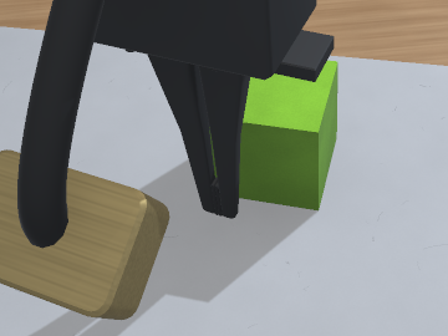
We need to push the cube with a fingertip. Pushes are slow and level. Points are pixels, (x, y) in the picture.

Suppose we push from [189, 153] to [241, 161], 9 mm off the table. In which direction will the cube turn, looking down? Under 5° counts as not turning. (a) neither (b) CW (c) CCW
c

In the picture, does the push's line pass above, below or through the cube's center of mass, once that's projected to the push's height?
Below it

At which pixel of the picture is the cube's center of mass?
[277, 128]

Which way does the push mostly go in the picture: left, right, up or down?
right
